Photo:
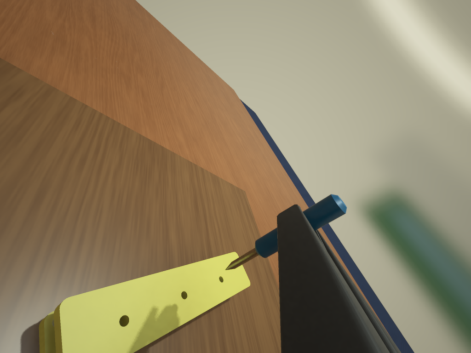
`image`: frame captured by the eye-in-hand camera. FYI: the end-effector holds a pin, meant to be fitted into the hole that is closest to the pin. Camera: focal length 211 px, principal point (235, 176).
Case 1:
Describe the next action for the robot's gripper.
It's lined up and straight, so guide it straight in.
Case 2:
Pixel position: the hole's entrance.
(184, 295)
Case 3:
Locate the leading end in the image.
(225, 269)
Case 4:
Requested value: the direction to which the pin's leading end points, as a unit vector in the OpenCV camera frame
[-0.72, 0.58, 0.39]
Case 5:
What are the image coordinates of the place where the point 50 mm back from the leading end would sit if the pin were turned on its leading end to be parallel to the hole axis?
(290, 230)
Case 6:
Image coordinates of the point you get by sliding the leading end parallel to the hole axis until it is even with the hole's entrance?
(184, 294)
